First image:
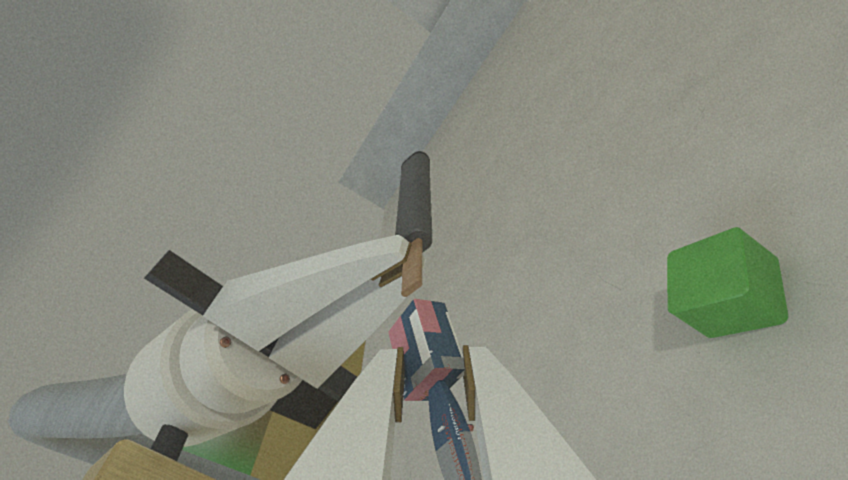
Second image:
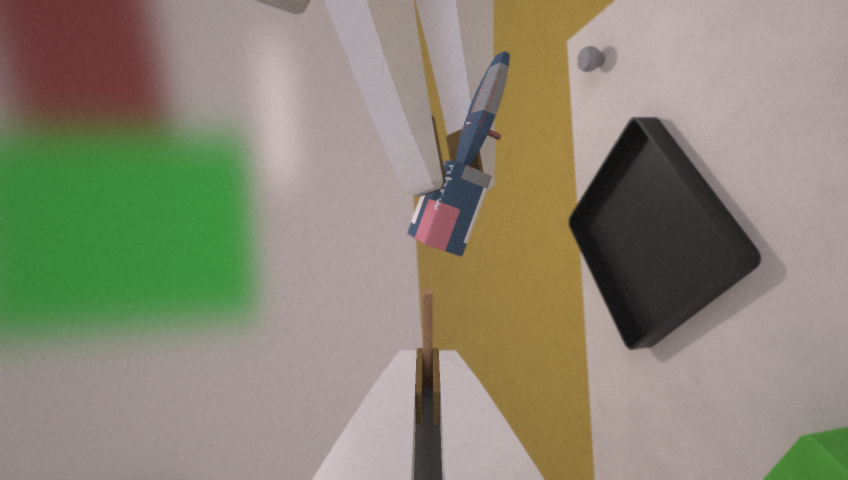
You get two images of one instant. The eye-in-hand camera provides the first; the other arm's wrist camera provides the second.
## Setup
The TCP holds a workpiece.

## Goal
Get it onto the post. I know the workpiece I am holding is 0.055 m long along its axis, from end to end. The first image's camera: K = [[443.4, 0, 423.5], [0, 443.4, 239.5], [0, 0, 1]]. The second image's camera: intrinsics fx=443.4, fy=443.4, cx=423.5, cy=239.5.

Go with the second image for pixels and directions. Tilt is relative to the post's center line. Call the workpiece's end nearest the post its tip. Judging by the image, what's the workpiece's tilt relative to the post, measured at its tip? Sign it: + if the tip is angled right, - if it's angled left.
-20°
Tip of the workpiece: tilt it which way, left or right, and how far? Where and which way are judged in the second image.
20° to the right
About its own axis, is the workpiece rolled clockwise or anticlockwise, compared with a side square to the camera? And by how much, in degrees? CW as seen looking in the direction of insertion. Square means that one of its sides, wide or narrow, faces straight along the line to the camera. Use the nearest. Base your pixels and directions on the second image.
anticlockwise, 22°
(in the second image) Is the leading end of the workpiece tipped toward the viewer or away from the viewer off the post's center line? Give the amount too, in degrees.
toward, 1°
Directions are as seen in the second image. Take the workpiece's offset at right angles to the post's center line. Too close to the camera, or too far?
Too far.
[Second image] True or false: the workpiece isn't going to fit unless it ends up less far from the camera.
True
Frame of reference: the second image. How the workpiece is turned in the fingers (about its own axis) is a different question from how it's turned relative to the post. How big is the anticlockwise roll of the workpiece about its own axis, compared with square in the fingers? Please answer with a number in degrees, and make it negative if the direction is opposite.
-32
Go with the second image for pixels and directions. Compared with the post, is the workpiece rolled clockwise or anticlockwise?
anticlockwise
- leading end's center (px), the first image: (416, 317)
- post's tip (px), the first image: (411, 289)
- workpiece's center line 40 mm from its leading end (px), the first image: (455, 450)
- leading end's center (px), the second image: (433, 245)
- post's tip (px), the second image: (427, 291)
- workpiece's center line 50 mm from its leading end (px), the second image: (496, 72)
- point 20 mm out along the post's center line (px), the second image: (427, 219)
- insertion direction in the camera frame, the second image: [0.00, 1.00, 0.08]
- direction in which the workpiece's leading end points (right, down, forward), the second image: [-0.34, 0.94, 0.05]
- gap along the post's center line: 13 mm
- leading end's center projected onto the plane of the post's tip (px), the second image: (433, 290)
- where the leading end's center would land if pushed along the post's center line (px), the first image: (416, 290)
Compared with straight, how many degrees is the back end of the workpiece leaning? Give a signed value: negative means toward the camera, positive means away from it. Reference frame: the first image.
+14°
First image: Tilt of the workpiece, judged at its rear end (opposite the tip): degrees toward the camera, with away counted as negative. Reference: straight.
-14°
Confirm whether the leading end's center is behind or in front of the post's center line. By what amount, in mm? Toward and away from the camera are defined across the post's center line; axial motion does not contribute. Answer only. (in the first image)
behind, 1 mm
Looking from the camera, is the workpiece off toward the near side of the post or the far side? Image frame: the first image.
Far side
